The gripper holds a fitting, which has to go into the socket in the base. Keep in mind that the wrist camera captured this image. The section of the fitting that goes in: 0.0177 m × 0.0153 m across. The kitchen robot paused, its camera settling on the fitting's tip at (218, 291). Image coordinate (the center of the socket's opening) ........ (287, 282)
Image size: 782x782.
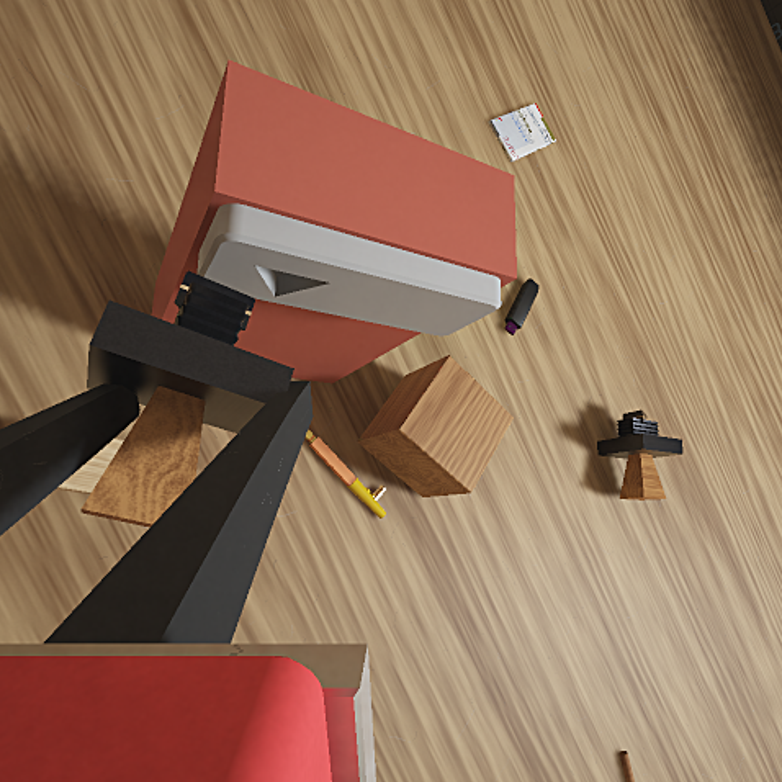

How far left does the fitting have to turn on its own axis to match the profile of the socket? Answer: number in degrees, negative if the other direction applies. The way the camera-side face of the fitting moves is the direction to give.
0
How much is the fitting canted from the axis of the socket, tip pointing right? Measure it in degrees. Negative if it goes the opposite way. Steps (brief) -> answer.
Tip at (218, 291)
50 mm back along its center line: (150, 474)
If it were straight, that would be at (199, 481)
The difference has a component of 48.8 px left
At about 4.58 px/mm, that's 48.8 / 4.58 = 10.7 mm
Its back end leans asin(10.7 / 50) = 12° that way, so its tip points right
Answer: 12
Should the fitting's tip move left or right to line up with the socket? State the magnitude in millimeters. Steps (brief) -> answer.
Tip at (218, 291), socket at (287, 282)
Gap along the axis ≈ 6.8 mm
Pushed straight in, it lands at (221, 267)
Its miss has a component of 67.3 px left
Scale that way ≈ 3.85 px/mm
Offset = 67.3 / 3.85 = 17.5 mm
Answer: 17.5 mm right
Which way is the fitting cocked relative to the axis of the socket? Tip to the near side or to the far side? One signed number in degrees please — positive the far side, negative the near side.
3
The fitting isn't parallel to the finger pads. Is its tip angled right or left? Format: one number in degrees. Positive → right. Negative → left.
10
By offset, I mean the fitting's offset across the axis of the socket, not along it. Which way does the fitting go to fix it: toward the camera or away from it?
Away from the camera, 3.7 mm.
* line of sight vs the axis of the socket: 67°
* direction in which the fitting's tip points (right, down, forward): [0.18, -0.92, 0.35]
